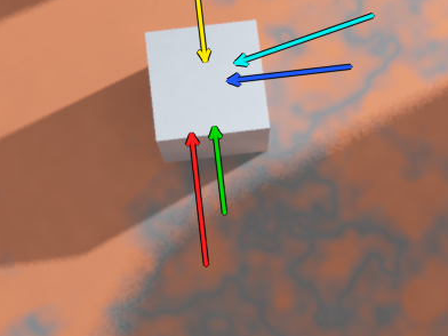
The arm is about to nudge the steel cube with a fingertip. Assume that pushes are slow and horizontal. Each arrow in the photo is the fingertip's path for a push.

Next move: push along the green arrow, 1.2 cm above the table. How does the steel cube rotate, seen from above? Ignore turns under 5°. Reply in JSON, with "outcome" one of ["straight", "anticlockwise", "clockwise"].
{"outcome": "straight"}
